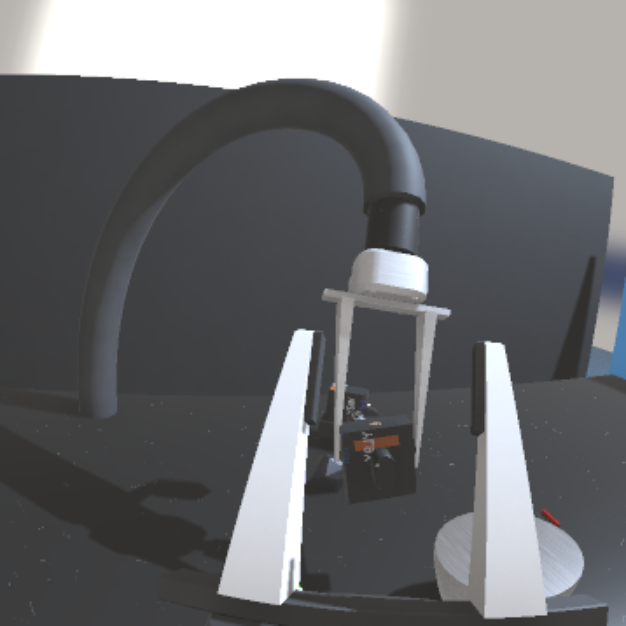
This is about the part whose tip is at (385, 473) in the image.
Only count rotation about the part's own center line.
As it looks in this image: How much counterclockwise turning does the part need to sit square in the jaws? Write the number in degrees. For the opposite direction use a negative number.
-13.8

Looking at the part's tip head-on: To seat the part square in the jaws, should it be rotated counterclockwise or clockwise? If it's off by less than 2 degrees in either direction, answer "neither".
Clockwise

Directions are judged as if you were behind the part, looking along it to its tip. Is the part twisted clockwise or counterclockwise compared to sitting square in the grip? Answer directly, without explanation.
Clockwise

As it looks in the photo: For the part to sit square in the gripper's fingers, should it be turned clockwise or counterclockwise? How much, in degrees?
Clockwise, 13.8 degrees
